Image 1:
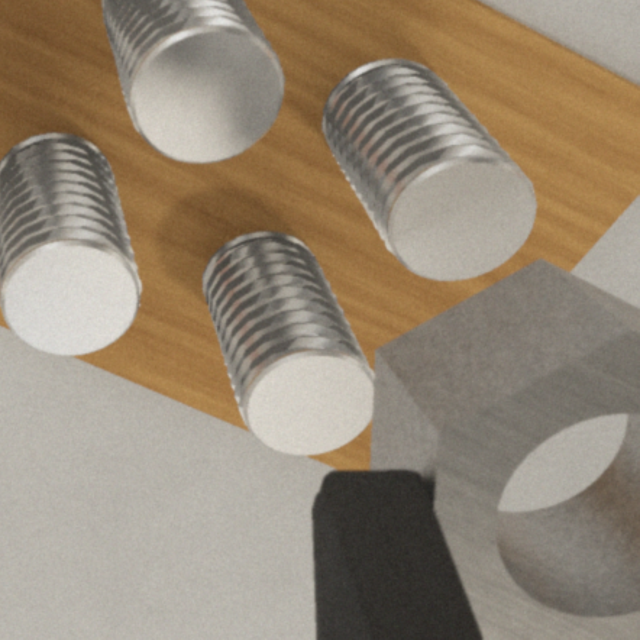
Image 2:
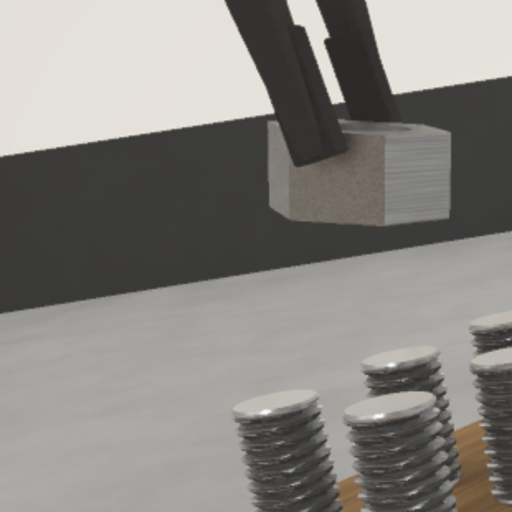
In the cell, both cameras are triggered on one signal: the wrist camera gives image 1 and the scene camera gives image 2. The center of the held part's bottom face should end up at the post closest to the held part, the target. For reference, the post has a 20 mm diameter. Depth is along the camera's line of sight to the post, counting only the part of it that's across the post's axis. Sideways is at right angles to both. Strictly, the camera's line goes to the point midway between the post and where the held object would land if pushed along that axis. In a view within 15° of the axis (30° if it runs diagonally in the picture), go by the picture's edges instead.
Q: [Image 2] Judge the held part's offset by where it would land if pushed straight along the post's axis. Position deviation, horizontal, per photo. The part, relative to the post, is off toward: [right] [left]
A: Right
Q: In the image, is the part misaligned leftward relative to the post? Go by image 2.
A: No
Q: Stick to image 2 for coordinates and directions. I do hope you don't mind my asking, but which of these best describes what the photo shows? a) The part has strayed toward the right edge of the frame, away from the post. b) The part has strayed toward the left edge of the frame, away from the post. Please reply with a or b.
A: a
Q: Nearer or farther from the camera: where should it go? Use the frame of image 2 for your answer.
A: nearer
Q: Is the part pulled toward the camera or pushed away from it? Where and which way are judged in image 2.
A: pushed
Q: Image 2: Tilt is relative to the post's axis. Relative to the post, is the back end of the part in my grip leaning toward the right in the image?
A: Yes
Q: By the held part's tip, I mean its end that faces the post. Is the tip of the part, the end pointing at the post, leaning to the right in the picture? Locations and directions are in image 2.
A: No
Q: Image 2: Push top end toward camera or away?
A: away
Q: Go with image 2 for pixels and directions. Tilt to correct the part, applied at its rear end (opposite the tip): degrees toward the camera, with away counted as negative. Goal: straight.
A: -4°
